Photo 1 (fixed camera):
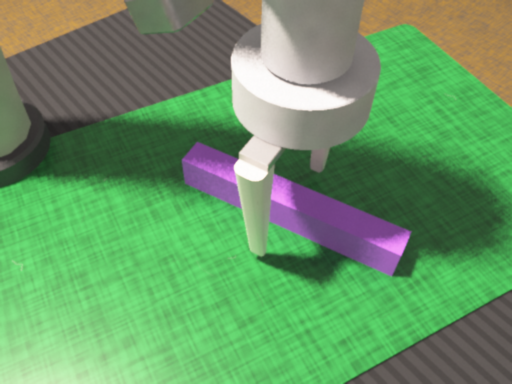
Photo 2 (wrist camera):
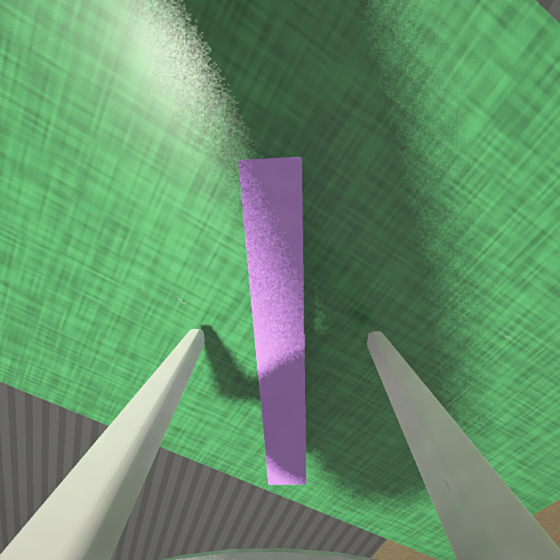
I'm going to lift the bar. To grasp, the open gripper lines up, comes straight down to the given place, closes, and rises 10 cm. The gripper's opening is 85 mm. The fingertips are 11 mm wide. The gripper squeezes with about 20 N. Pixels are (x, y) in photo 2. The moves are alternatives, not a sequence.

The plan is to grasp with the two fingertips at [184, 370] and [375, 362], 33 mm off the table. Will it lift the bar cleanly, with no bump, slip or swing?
No.

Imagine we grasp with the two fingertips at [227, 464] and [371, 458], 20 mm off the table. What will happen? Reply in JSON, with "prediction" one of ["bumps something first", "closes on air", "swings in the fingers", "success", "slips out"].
{"prediction": "success"}

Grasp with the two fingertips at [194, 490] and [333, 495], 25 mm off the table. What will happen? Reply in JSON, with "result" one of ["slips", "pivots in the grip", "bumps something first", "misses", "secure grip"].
{"result": "misses"}

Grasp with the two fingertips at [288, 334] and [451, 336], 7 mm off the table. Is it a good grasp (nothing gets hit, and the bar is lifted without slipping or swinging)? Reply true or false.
false

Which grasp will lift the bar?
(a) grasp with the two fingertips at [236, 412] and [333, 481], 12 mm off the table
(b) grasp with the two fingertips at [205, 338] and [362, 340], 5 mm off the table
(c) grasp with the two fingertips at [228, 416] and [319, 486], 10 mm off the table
(b)

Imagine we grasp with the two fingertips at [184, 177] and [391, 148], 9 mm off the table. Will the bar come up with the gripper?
Yes

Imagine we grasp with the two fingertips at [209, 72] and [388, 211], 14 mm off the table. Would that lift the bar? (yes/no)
no
